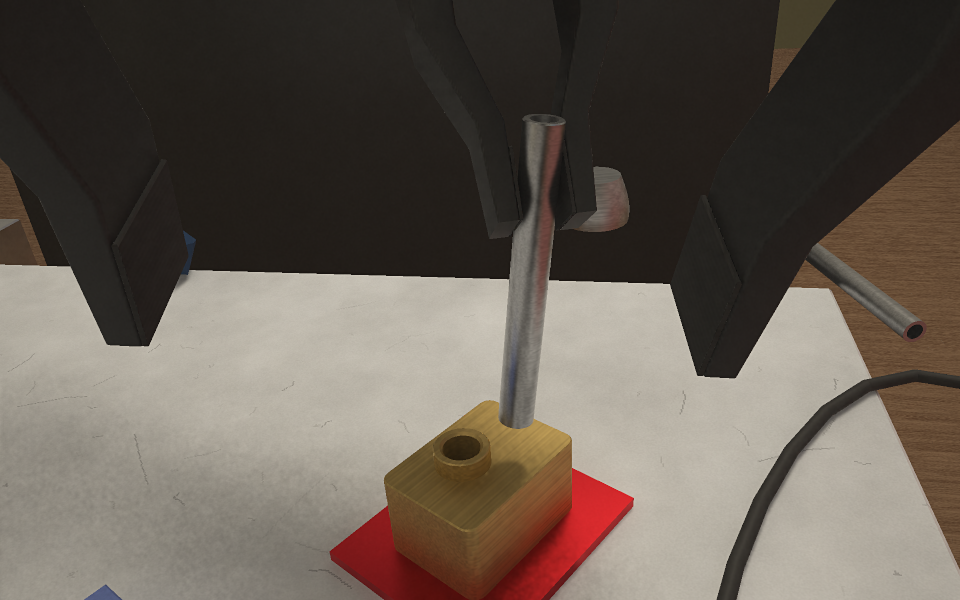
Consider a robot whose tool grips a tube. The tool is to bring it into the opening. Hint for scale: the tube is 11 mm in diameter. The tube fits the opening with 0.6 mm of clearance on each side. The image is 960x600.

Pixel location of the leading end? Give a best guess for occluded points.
[515, 417]

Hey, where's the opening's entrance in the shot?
[461, 445]

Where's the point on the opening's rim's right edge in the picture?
[480, 444]

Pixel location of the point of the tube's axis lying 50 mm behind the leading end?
[529, 272]

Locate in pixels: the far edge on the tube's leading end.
[514, 407]

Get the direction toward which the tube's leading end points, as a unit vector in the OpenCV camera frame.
[-0.05, 0.88, 0.47]

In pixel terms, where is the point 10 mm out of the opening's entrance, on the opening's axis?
[458, 420]

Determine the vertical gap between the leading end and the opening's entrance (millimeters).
8.7 mm

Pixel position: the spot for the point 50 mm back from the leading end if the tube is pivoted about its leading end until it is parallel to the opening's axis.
[508, 273]

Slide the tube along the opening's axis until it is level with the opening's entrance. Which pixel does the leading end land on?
[516, 439]

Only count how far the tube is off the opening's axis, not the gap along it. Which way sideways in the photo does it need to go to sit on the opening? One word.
left

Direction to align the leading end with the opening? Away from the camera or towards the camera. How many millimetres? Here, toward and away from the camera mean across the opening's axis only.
towards, 0.9 mm

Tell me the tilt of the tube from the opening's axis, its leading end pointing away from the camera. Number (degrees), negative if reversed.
-1

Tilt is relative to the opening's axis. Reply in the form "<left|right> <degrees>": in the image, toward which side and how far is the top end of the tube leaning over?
right 7
